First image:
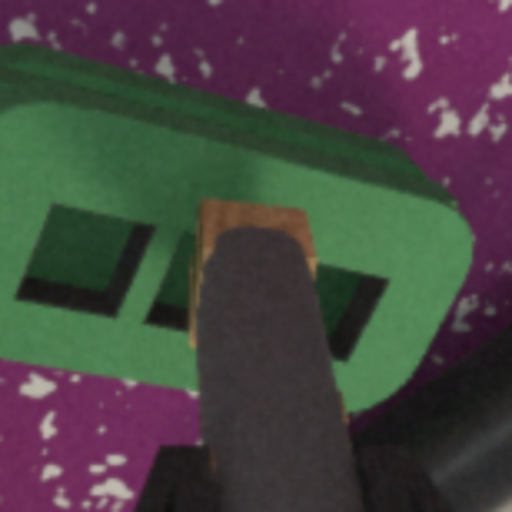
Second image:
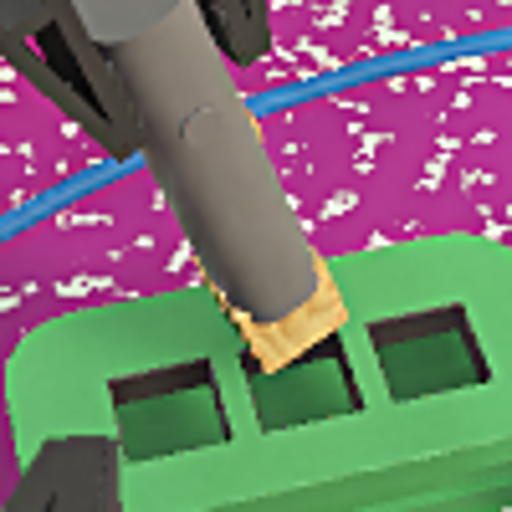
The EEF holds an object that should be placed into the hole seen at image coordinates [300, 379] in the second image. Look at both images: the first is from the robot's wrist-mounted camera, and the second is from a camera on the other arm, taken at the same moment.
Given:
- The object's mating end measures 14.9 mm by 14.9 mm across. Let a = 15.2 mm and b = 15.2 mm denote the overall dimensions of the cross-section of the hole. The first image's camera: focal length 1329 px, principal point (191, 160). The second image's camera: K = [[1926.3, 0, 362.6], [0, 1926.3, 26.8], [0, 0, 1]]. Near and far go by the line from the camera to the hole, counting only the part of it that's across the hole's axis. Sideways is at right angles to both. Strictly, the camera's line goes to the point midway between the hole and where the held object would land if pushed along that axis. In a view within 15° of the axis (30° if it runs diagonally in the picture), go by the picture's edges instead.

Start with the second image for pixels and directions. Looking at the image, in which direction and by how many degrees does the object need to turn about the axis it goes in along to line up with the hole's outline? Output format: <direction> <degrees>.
clockwise 15
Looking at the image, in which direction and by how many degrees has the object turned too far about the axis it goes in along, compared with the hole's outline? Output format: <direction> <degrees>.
counterclockwise 15
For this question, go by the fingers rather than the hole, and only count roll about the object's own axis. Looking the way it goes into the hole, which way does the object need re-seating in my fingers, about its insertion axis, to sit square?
Counterclockwise
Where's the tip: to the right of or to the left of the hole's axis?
left
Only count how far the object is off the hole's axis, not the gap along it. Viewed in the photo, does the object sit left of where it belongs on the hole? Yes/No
Yes
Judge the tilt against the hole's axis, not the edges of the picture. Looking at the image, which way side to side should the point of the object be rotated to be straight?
Left
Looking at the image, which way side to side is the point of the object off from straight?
Right
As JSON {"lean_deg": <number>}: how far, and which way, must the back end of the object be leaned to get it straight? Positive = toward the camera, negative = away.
{"lean_deg": -4}
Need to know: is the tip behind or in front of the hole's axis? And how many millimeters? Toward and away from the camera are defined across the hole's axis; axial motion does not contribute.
9 mm behind
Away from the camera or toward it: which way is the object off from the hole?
away
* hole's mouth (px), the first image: (211, 288)
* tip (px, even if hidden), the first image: (245, 248)
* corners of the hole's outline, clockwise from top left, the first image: (185, 235), (276, 255), (235, 339), (145, 322)
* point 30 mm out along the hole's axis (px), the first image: (279, 418)
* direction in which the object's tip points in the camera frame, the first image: [-0.03, -0.40, 0.92]
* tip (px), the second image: (286, 317)
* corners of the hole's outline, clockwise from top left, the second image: (240, 352), (335, 331), (363, 408), (263, 431)
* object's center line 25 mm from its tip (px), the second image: (237, 221)
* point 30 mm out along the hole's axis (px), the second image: (298, 248)
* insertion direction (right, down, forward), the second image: [-0.01, 0.74, 0.67]
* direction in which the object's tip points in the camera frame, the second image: [0.25, 0.66, 0.71]
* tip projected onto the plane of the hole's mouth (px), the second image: (286, 332)
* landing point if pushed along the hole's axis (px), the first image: (237, 235)
